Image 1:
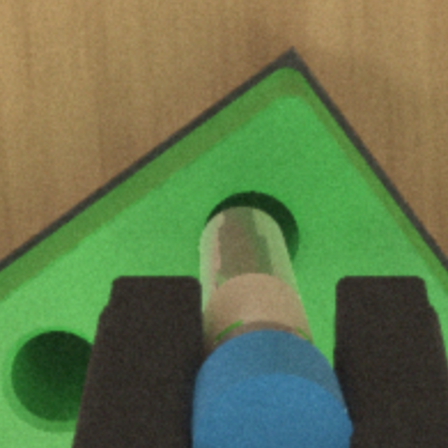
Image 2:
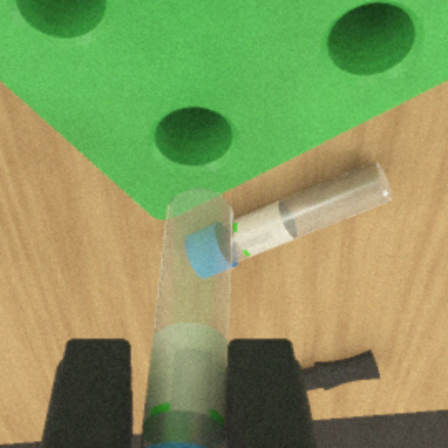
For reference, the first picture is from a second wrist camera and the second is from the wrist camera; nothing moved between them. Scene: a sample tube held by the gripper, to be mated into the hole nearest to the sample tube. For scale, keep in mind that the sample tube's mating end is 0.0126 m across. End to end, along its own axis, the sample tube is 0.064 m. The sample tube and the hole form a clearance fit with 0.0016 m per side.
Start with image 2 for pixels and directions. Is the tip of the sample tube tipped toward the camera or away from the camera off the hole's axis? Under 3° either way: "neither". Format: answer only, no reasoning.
neither

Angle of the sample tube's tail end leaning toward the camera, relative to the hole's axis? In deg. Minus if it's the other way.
+1.4

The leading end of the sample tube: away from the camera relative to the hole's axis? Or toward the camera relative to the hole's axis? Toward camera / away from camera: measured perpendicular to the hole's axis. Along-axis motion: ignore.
Away

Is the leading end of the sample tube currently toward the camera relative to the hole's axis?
No

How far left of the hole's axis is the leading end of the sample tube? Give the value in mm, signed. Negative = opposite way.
-1.0

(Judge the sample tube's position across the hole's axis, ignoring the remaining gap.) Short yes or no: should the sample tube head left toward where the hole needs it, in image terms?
Yes
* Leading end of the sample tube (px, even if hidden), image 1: (241,246)
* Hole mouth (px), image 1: (250,240)
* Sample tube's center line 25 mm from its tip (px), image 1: (250,304)
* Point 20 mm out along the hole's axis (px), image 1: (248,278)
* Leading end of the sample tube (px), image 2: (200,209)
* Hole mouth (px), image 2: (193,141)
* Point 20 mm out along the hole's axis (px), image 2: (195,214)
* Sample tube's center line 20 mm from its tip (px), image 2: (194,290)
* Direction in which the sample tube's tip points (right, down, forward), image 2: [0.07, -0.70, 0.71]
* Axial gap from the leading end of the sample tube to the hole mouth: 15.5 mm
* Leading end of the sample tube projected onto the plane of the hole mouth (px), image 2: (198,154)
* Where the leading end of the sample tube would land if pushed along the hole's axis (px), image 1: (243,219)
